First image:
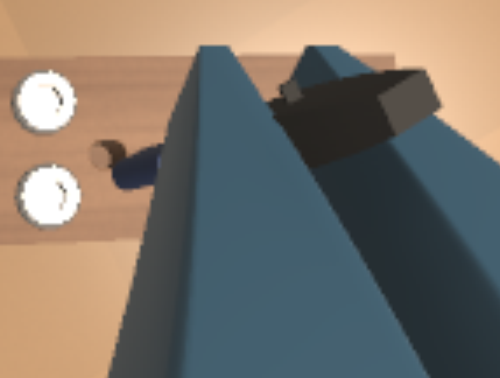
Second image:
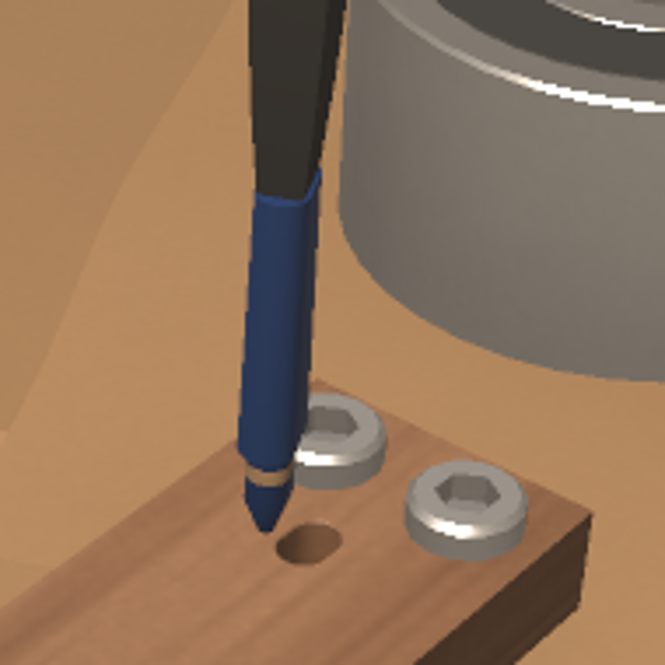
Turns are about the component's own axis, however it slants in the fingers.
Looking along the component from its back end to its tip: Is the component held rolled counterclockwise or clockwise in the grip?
counterclockwise

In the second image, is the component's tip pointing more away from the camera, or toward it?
away
